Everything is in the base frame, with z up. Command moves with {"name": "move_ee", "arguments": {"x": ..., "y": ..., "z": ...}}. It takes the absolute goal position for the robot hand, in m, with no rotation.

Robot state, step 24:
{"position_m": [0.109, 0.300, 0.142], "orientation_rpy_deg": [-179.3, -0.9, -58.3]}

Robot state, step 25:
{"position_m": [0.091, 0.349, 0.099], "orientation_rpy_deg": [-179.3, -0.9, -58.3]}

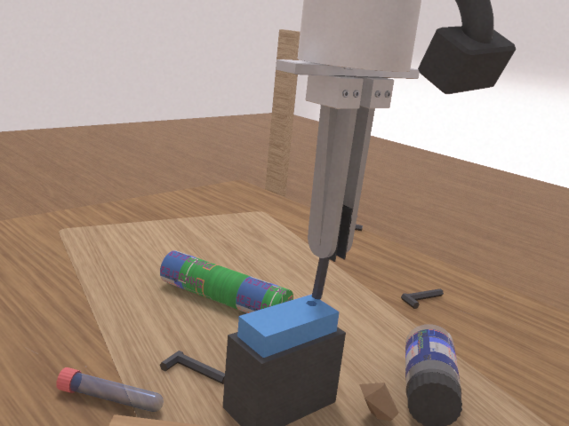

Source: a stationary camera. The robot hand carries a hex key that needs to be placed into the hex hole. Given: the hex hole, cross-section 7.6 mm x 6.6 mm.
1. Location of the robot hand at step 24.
[0.109, 0.300, 0.142]
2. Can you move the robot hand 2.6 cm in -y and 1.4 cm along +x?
{"name": "move_ee", "arguments": {"x": 0.105, "y": 0.323, "z": 0.099}}
